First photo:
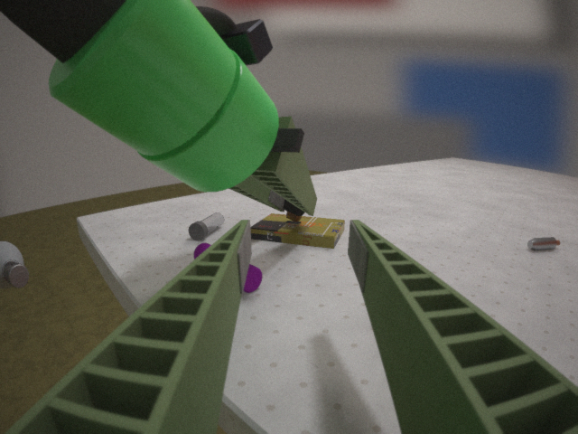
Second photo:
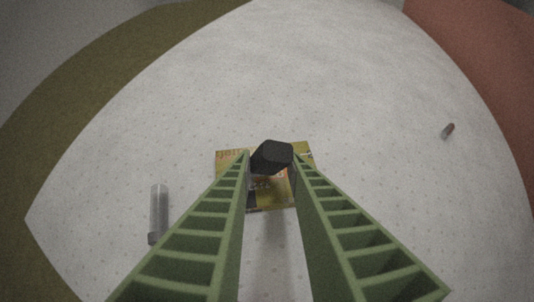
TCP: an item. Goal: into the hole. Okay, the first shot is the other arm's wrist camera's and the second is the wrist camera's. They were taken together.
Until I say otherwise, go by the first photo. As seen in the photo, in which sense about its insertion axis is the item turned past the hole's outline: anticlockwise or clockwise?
clockwise

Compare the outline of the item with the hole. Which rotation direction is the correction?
Counterclockwise

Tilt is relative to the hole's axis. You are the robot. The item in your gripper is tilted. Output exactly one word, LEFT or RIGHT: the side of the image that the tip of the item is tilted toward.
LEFT

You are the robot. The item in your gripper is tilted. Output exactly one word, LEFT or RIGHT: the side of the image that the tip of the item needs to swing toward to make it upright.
RIGHT

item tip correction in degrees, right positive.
9

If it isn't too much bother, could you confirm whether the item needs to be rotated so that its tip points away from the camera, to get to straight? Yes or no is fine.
No
